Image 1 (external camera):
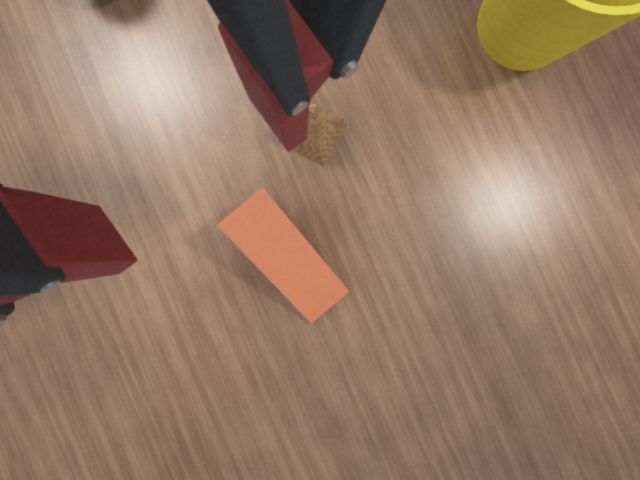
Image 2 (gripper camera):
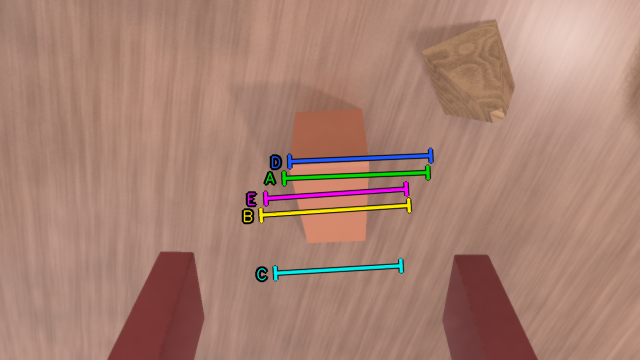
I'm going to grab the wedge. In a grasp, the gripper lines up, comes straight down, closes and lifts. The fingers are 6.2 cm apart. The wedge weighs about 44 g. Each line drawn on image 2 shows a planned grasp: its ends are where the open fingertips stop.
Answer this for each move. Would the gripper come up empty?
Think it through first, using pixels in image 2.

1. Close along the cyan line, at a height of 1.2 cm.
Open fingertips: [275, 273] and [401, 265]
Way in: clear.
Between the pads: nothing. They close 0.8 cm short of it.
Answer: Yes
